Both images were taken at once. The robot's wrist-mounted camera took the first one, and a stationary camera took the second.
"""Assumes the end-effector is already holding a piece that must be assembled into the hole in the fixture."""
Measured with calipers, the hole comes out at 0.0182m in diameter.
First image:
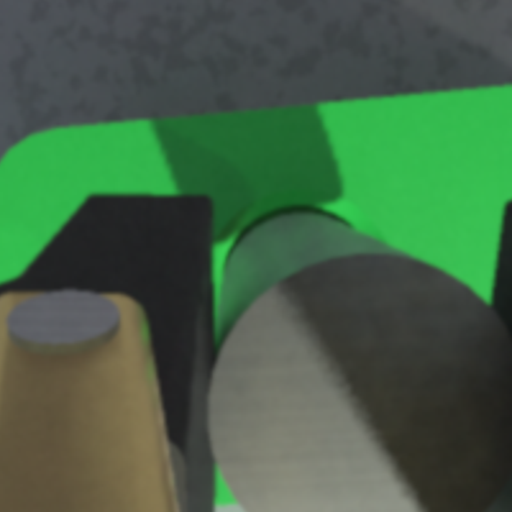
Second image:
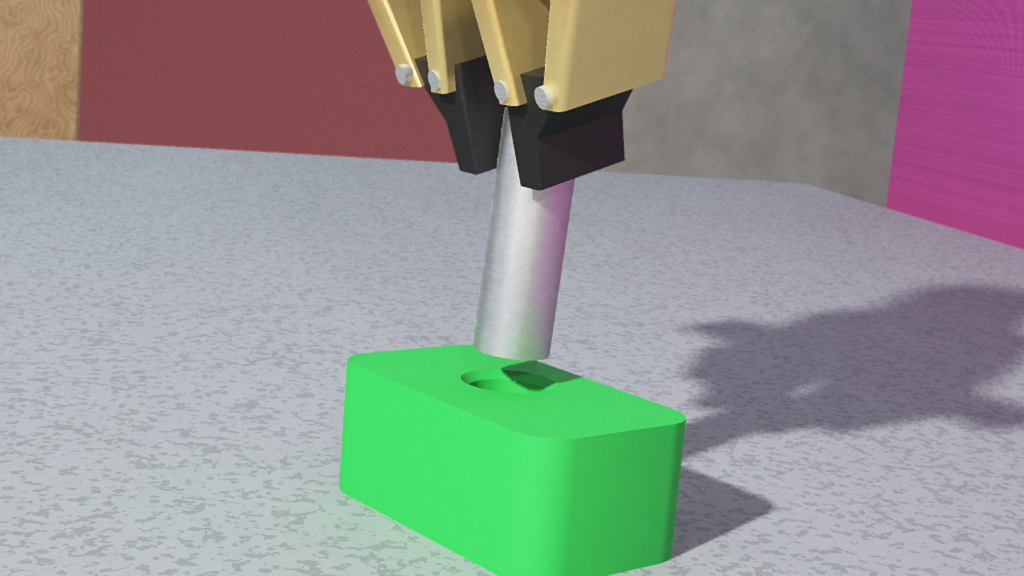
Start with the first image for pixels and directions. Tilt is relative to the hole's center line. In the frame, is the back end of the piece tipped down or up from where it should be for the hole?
up

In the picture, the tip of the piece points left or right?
left

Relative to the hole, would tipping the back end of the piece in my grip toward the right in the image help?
No
